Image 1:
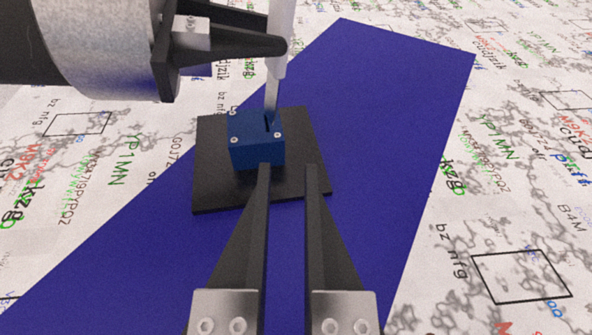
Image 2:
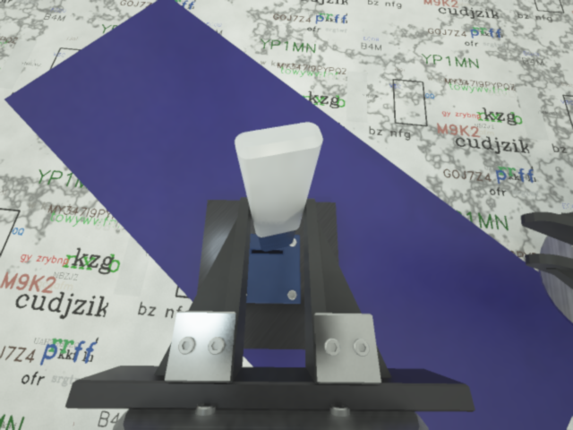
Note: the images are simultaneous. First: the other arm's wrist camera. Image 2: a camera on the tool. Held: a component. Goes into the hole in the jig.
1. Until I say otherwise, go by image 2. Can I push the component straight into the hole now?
Not yet. Swing the component's top 8° toward the bottom of the picture, pivoting on its leading end. Turn it 14° clockwise, as seen from its top. Shift the component 6.6 mm to the left and 1.2 mm toward the bottom of the picture. Then slide it straight in.

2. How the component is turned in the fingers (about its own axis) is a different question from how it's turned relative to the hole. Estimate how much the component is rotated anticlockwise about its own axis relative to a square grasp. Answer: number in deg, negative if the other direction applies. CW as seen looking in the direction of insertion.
14
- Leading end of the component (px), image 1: (268, 119)
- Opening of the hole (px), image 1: (266, 122)
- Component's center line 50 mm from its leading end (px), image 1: (275, 62)
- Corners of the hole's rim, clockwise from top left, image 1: (263, 114), (266, 113), (269, 131), (266, 131)
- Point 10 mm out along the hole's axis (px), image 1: (265, 113)
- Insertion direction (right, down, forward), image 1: [-0.02, 0.60, 0.80]
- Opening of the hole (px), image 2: (267, 251)
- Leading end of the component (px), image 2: (276, 248)
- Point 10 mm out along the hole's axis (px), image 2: (266, 250)
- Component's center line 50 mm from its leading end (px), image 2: (277, 221)
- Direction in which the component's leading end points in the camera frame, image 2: [-0.02, 0.42, 0.91]
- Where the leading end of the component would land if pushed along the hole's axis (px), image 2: (276, 249)
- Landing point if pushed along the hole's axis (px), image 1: (269, 127)

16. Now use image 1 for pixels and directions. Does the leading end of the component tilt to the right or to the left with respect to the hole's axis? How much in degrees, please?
Left, 8°

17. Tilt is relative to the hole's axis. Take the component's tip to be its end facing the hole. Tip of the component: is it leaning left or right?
Left.
